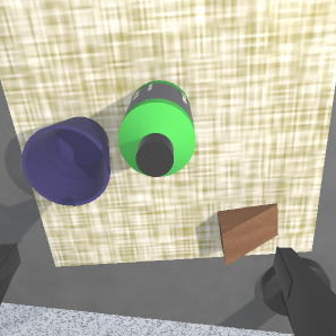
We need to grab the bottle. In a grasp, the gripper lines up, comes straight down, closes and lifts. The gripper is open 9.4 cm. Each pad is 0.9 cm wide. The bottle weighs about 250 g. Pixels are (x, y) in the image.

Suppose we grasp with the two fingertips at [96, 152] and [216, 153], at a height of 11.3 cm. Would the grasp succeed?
Yes
